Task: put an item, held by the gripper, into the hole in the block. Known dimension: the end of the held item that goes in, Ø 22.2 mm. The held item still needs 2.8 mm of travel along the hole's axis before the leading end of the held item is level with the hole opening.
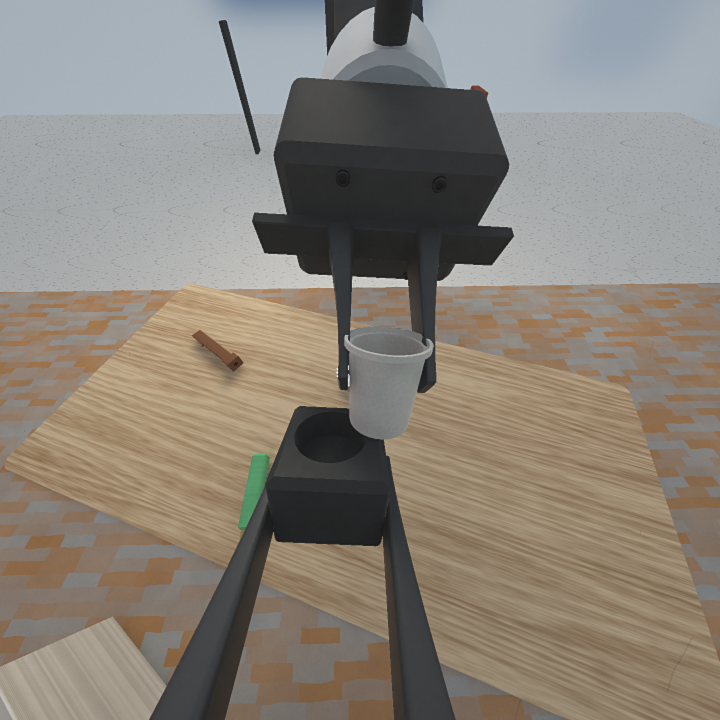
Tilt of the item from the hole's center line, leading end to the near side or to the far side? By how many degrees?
0 degrees
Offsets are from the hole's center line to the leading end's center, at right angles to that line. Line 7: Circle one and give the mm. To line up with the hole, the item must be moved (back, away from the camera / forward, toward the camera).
Forward, toward the camera, 7.1 mm
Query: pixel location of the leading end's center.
[378, 418]
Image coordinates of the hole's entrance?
[331, 433]
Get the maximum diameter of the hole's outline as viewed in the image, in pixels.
73
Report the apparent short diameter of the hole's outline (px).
51
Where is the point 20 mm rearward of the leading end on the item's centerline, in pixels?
[384, 371]
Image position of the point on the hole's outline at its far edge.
[335, 411]
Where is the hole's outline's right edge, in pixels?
[366, 436]
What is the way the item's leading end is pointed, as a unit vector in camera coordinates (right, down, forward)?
[-0.05, 0.89, 0.44]
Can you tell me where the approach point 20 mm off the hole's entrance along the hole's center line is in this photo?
[331, 386]
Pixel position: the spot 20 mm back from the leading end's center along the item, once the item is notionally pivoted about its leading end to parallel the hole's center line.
[384, 371]
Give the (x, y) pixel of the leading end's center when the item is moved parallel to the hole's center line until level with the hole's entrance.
[378, 424]
